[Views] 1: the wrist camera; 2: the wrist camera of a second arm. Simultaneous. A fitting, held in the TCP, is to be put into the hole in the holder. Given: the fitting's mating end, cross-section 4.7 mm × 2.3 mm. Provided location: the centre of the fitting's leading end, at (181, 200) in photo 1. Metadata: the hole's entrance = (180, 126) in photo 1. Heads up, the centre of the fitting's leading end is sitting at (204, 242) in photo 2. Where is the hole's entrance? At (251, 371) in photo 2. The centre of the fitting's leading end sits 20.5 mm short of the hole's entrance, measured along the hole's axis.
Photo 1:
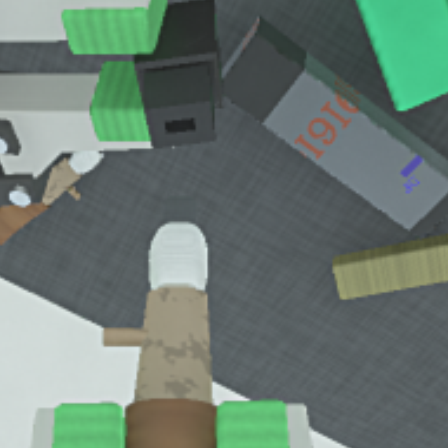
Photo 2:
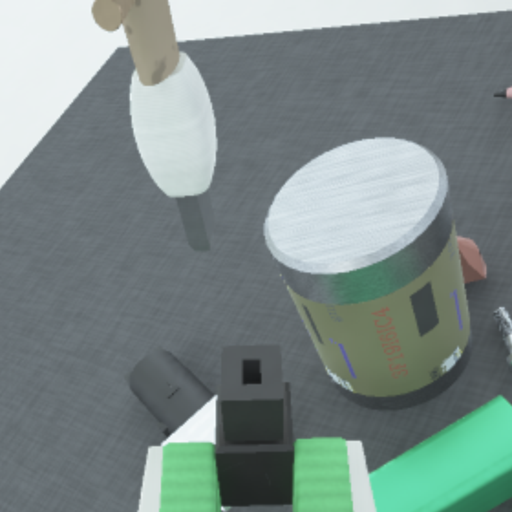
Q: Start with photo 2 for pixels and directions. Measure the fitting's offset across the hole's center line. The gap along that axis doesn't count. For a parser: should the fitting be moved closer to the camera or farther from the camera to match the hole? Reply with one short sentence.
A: It should be moved closer to the camera.
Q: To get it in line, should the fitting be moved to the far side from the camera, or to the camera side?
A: To the camera side, 0.8 mm.
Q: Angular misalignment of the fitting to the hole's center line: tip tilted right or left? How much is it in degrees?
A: Right, 7 degrees
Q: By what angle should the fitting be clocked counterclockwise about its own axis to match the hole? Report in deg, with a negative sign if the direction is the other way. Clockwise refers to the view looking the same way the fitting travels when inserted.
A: 7
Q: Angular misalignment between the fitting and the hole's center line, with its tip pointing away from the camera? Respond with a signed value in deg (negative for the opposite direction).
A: 1
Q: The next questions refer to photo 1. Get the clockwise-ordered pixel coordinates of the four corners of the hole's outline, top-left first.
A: (164, 121), (194, 118), (196, 130), (166, 133)
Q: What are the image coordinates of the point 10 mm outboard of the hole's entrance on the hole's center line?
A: (180, 171)
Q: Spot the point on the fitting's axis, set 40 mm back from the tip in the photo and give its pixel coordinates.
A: (172, 419)
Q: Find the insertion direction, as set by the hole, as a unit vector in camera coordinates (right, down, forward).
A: [0.00, -0.89, 0.46]
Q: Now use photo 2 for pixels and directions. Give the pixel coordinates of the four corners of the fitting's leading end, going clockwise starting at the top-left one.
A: (200, 234), (214, 233), (209, 250), (195, 251)
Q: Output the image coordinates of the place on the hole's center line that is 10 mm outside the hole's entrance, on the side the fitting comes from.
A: (248, 315)
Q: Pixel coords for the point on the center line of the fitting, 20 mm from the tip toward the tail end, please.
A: (157, 57)
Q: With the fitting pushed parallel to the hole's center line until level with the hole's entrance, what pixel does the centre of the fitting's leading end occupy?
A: (217, 369)
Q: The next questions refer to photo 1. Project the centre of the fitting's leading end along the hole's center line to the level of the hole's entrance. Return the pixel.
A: (179, 103)
